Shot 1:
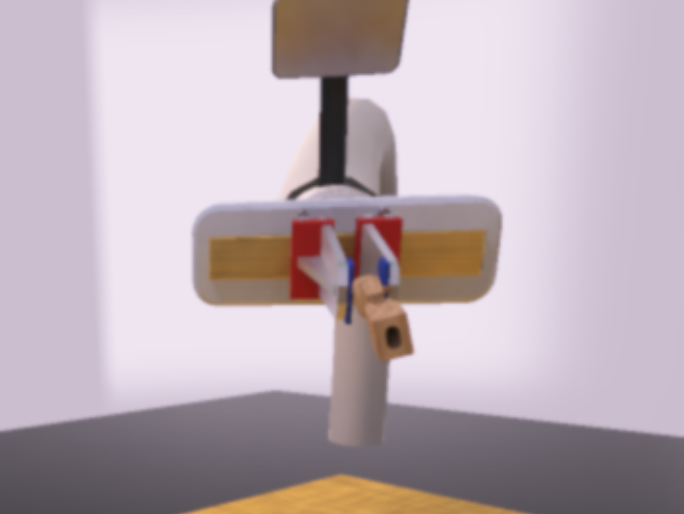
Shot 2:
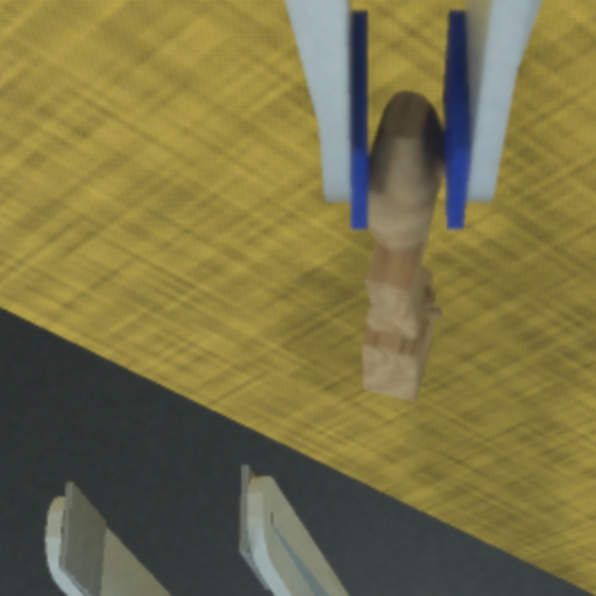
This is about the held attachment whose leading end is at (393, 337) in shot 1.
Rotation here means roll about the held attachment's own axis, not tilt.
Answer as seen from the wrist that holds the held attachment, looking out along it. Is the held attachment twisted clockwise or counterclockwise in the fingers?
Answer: clockwise

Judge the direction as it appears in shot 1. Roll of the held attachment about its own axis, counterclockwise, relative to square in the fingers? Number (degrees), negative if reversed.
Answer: 15

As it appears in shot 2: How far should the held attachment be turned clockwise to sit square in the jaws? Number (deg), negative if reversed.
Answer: -15
